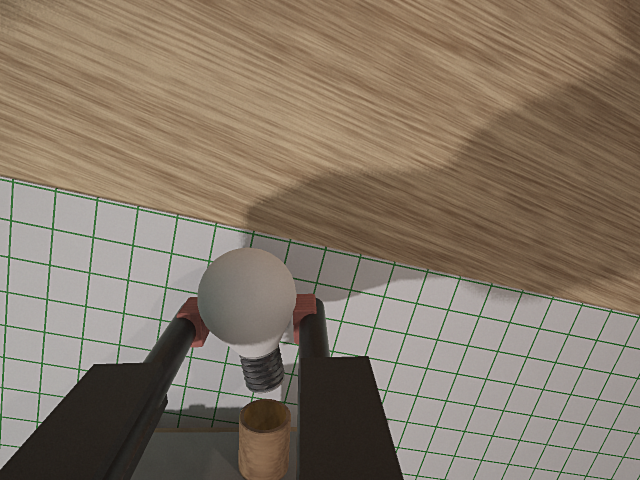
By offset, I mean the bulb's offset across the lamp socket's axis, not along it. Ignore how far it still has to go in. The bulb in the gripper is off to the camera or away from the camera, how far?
Away from the camera, 4.8 mm.
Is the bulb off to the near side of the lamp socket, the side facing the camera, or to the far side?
far
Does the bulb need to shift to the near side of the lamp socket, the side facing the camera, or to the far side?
near
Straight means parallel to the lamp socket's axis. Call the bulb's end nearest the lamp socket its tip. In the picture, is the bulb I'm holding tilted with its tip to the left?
No
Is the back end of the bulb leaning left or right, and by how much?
Left, 12°
